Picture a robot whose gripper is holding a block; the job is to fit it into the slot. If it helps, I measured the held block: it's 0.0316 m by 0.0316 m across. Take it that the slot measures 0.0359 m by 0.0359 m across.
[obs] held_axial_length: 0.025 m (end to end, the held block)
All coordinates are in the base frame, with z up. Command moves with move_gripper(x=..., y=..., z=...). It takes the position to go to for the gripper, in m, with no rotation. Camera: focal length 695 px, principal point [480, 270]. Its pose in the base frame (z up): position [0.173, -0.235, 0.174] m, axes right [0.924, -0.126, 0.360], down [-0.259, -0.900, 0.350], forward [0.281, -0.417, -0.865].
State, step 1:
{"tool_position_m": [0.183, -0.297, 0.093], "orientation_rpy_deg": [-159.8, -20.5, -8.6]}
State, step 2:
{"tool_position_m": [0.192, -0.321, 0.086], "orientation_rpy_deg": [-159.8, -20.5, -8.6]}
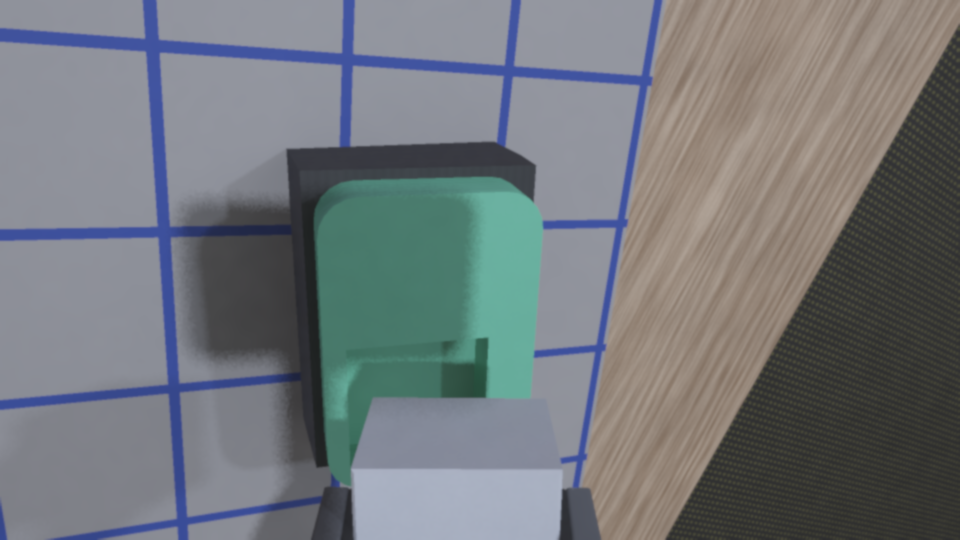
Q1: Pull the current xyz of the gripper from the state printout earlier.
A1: [0.192, -0.321, 0.086]

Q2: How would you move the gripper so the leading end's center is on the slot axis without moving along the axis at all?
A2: move_gripper(x=0.191, y=-0.335, z=0.086)

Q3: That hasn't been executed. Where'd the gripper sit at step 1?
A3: [0.183, -0.297, 0.093]
